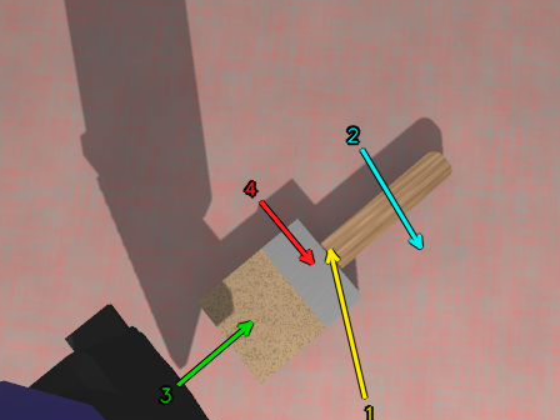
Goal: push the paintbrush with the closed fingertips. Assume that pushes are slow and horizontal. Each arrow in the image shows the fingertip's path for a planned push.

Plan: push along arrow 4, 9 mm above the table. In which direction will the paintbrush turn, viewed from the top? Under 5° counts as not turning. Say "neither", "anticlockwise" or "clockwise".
neither
